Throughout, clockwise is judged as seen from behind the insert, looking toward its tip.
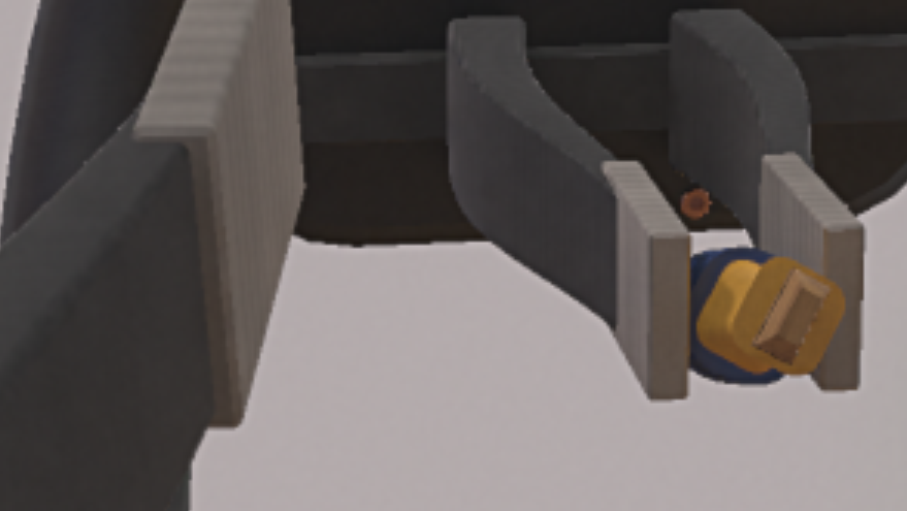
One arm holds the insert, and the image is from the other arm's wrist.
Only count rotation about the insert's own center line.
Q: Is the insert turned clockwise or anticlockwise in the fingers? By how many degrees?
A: 31° anticlockwise

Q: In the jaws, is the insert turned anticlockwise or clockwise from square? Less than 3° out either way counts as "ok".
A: Anticlockwise
